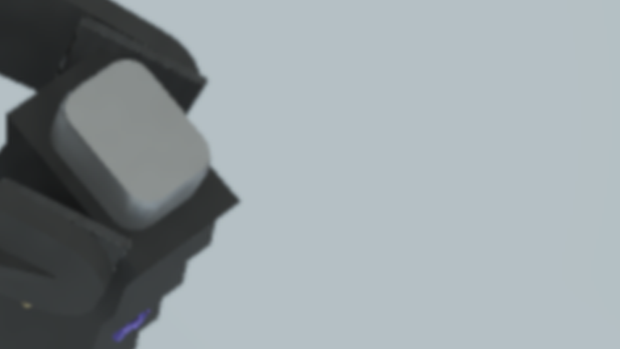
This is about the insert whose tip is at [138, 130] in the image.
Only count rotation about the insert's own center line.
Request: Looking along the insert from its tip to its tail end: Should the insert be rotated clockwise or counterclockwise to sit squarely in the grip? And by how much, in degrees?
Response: counterclockwise, 27°
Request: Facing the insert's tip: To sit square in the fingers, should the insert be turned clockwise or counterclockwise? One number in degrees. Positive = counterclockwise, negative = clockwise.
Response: 27
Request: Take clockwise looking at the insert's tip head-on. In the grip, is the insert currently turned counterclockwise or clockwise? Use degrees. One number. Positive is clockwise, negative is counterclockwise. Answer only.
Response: 27
